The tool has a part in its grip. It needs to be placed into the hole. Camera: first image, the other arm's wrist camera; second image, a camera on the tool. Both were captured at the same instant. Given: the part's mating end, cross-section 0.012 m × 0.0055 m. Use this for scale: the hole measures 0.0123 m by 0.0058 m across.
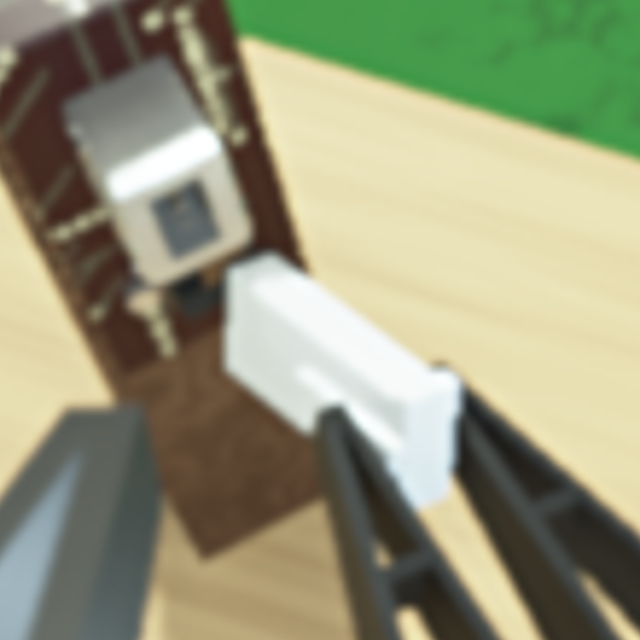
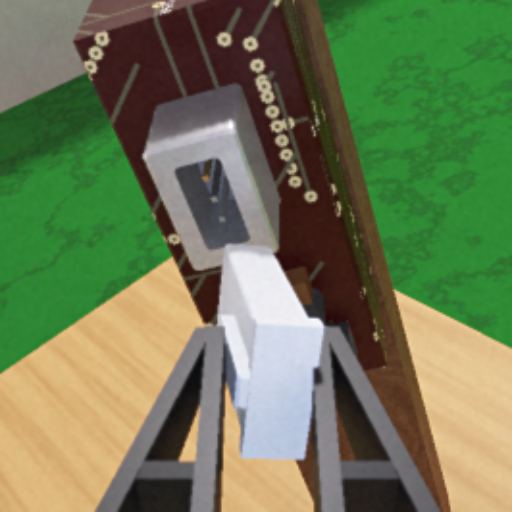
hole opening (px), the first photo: (186, 220)
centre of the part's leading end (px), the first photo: (249, 311)
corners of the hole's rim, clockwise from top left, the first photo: (146, 201), (200, 173), (224, 238), (172, 264)
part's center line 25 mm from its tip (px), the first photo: (409, 435)
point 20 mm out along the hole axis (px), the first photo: (278, 376)
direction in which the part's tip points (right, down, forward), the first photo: [-0.69, -0.50, 0.52]
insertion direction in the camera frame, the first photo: [-0.51, -0.78, 0.37]
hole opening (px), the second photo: (213, 205)
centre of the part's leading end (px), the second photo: (242, 292)
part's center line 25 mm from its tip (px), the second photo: (276, 381)
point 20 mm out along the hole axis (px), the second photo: (200, 310)
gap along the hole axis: 7.7 mm
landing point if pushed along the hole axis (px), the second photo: (245, 255)
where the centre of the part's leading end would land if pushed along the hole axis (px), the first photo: (215, 254)

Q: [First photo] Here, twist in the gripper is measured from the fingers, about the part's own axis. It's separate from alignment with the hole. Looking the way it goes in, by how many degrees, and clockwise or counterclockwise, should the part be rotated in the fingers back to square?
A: It should be rotated 7° counterclockwise back to square.

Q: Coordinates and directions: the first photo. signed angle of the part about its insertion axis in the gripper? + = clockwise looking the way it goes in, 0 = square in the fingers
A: +7°

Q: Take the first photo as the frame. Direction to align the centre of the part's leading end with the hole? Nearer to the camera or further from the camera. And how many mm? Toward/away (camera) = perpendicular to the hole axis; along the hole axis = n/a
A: nearer, 8.1 mm

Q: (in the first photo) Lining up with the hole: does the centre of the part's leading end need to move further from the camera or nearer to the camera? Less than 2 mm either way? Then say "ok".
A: nearer

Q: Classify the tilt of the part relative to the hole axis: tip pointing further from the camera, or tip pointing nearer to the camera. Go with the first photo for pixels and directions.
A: further

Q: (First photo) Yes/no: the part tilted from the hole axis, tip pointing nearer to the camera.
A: no

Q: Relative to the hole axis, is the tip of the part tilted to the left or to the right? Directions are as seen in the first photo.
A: left

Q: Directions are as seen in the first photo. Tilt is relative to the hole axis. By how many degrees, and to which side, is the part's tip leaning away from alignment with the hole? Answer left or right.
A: 16 degrees, left

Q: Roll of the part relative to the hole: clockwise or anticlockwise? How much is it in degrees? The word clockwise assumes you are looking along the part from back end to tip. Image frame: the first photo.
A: clockwise, 25°

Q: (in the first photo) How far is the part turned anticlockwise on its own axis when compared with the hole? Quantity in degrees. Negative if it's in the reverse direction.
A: -25

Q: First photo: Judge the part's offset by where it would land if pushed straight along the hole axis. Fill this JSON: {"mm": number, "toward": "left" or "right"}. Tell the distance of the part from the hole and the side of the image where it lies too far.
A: {"mm": 0.7, "toward": "right"}
